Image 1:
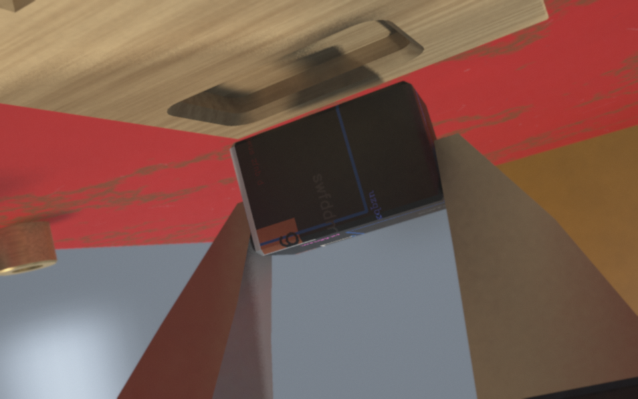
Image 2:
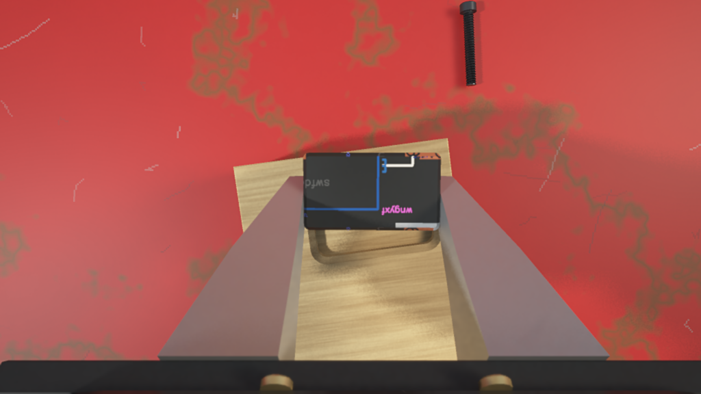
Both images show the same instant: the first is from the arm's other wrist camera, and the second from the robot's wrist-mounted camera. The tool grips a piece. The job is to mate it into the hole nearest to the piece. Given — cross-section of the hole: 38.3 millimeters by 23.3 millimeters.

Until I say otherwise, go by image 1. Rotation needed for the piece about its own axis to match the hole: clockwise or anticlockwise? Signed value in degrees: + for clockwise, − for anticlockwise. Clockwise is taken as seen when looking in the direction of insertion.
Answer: -8

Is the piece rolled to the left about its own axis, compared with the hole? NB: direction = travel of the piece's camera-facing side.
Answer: no
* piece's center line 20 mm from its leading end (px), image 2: [371, 191]
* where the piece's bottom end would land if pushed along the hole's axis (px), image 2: [368, 184]

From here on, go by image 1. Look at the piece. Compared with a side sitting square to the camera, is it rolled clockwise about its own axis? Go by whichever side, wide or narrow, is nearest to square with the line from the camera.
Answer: no
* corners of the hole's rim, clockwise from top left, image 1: [170, 110], [373, 22], [417, 54], [242, 124]
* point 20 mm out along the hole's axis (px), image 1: [326, 190]
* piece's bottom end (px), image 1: [329, 122]
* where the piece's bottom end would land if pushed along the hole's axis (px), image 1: [320, 90]
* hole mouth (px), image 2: [372, 215]

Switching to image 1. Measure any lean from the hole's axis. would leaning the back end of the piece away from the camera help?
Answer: yes

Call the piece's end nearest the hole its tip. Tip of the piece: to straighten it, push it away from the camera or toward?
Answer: Toward

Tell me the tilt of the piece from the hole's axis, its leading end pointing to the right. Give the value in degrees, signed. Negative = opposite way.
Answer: -1
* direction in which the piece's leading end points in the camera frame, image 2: [0.02, -0.11, 0.99]
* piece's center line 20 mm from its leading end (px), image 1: [358, 224]
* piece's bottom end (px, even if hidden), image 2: [369, 185]

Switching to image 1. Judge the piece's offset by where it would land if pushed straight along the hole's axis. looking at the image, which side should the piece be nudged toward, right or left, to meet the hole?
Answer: left

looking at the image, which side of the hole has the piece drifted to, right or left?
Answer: right
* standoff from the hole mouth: 6.5 mm
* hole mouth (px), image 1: [297, 81]
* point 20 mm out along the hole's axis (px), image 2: [376, 223]

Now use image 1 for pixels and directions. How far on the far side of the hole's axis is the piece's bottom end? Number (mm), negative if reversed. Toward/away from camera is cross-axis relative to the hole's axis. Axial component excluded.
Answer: 9.3

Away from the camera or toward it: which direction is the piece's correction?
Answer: Toward the camera.
